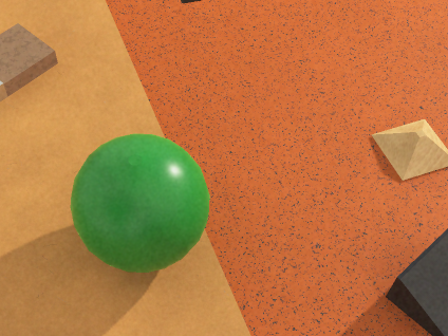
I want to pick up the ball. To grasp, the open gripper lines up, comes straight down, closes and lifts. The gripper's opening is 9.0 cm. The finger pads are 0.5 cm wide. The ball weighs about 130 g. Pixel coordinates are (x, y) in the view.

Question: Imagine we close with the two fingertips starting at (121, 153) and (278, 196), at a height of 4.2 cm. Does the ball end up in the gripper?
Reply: No.
